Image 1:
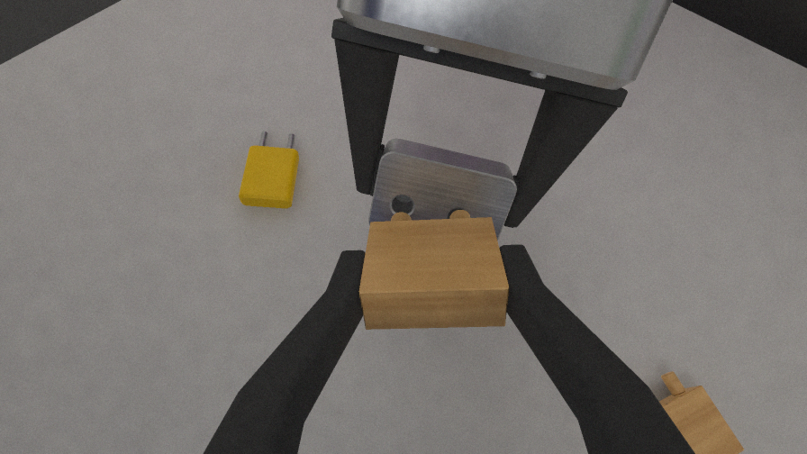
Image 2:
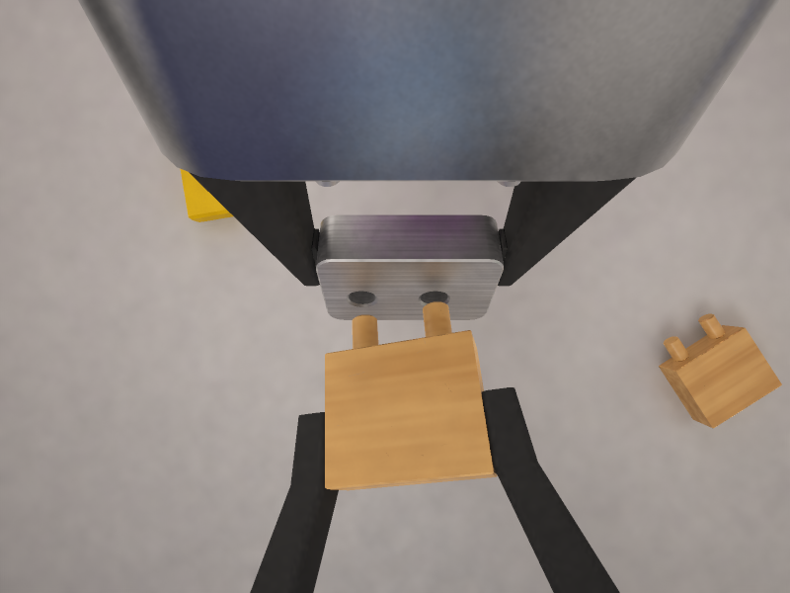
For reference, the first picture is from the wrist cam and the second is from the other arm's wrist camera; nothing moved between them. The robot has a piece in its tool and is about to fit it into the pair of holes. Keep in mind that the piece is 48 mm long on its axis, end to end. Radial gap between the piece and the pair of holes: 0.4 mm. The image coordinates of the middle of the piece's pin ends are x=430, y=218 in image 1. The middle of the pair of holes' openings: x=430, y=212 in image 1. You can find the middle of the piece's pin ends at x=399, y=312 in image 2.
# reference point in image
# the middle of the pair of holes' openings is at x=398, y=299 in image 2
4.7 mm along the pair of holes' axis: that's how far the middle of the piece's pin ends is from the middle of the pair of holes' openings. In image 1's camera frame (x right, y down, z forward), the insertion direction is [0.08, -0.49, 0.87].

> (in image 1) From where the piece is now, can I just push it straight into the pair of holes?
Not yet. Swing the piece's tail end 3° left and 5° to the near side, pivoting on its leading end. Twist it 16° clockwise, as seen from its tail end. Then slide it straight in.
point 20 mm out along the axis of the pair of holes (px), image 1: x=428, y=239
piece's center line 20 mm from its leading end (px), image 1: x=431, y=250
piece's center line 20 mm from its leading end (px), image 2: x=404, y=376
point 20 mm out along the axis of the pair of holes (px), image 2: x=398, y=359
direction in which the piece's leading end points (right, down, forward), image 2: [-0.07, -0.89, 0.44]
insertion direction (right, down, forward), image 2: [0.00, -0.86, 0.51]
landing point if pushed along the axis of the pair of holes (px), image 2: x=399, y=299
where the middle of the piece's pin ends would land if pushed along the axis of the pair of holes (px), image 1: x=430, y=212
